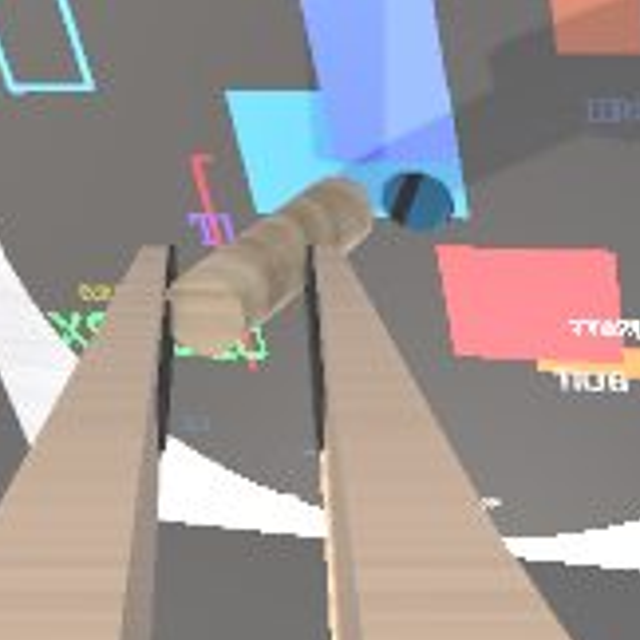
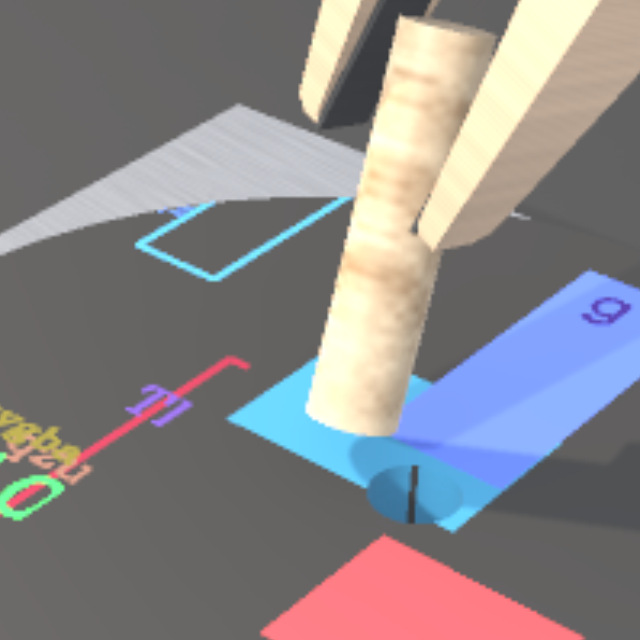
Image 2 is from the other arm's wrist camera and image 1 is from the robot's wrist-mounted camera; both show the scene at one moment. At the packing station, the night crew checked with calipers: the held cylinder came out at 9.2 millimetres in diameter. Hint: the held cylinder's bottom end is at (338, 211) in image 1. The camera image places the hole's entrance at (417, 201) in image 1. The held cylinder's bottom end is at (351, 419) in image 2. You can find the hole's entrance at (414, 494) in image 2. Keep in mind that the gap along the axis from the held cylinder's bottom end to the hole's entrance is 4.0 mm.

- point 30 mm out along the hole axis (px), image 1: (354, 365)
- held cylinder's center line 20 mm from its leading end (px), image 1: (275, 259)
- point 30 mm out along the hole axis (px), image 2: (437, 222)
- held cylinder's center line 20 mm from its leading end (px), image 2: (400, 222)
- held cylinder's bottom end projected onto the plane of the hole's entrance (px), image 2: (349, 452)
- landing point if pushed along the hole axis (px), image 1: (346, 192)
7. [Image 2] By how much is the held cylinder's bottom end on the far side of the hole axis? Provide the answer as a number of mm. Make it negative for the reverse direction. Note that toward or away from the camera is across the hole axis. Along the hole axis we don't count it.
6
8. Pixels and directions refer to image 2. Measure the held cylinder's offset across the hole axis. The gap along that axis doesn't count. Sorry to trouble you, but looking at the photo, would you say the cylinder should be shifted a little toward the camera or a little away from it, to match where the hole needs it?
toward
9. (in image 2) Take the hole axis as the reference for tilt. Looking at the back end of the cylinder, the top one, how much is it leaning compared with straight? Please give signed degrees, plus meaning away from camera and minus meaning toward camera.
+19°
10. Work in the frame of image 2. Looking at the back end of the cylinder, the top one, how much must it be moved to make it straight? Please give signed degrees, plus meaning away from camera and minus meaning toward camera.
-19°
